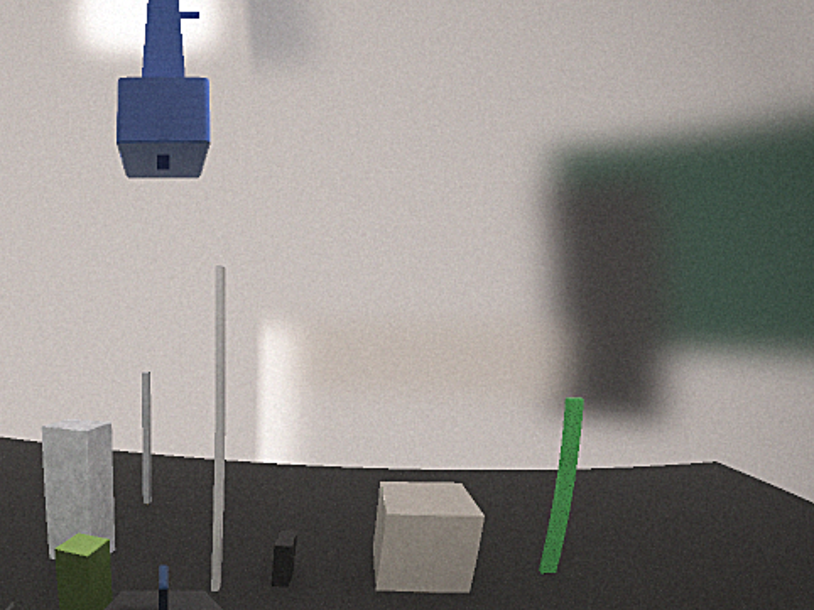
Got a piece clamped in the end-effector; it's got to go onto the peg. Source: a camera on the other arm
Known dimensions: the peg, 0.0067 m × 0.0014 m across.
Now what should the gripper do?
It's lined up and straight, so push it straight on.
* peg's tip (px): (163, 574)
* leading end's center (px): (163, 162)
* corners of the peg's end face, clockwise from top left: (158, 563), (167, 563), (168, 586), (158, 586)
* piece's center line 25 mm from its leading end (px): (163, 10)
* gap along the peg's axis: 58.3 mm
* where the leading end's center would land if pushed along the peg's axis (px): (163, 574)
